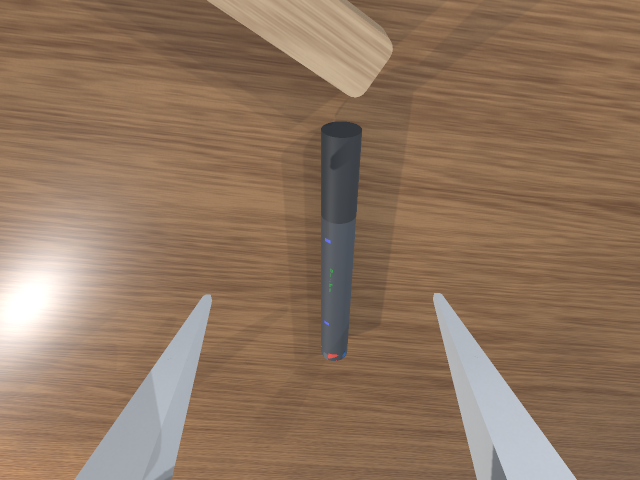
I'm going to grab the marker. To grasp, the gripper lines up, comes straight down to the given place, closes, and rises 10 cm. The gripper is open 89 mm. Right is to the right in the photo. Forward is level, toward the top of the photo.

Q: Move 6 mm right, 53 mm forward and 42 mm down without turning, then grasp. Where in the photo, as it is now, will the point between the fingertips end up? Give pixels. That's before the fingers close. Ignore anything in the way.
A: [338, 128]

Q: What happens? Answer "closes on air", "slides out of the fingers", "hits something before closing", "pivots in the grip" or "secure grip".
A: secure grip

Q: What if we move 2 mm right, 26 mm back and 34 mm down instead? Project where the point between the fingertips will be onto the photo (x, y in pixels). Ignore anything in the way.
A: [324, 284]

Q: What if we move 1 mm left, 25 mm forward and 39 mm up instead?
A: [321, 334]

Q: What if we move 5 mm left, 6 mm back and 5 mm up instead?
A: [309, 315]

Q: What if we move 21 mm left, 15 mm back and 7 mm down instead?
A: [273, 309]

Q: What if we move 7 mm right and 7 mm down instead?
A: [339, 284]
